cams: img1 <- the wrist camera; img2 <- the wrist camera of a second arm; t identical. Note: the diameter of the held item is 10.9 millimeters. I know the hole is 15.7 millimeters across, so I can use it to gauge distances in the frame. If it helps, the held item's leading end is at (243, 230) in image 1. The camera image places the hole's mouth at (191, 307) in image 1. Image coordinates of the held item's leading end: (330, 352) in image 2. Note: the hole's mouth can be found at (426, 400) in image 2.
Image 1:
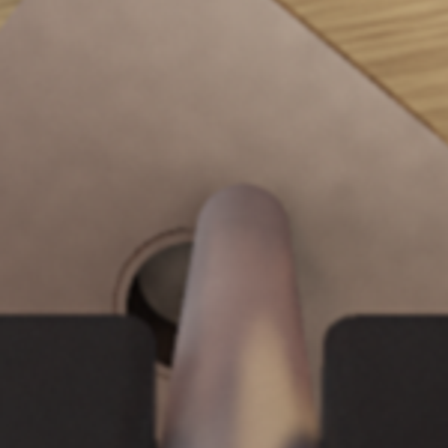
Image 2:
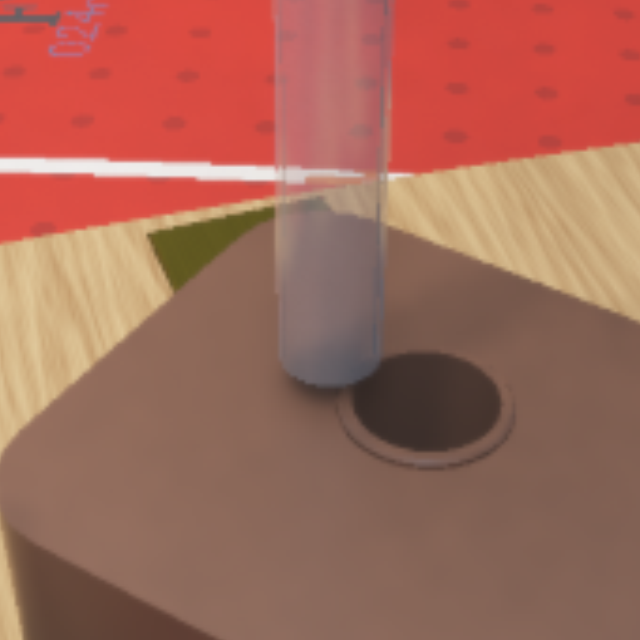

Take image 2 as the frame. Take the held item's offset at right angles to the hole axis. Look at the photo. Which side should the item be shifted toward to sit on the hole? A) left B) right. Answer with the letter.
B
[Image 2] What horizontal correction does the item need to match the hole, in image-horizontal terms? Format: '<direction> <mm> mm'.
right 10.3 mm
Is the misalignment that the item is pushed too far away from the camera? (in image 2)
Yes
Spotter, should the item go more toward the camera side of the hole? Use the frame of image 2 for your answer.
Yes
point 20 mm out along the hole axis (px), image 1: (187, 339)
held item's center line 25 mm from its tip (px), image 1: (242, 263)
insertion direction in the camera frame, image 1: [0.00, -0.25, 0.97]
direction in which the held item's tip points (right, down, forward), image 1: [0.00, -0.25, 0.97]
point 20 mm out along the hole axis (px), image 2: (436, 246)
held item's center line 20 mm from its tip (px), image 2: (331, 196)
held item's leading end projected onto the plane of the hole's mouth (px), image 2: (330, 367)
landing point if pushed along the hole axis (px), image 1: (243, 228)
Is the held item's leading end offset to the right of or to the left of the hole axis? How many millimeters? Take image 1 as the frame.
6.2 mm right
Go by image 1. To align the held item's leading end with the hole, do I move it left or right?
left
